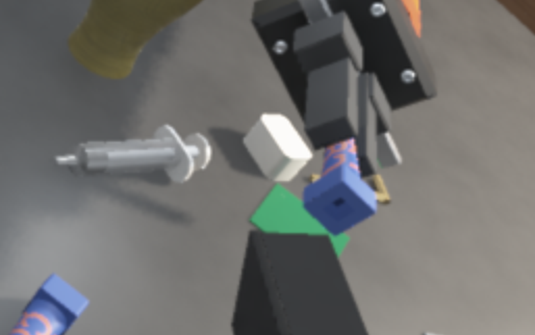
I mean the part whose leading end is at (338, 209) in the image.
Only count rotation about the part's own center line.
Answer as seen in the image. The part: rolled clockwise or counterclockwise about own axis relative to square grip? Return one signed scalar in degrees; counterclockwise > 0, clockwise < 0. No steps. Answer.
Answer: +17
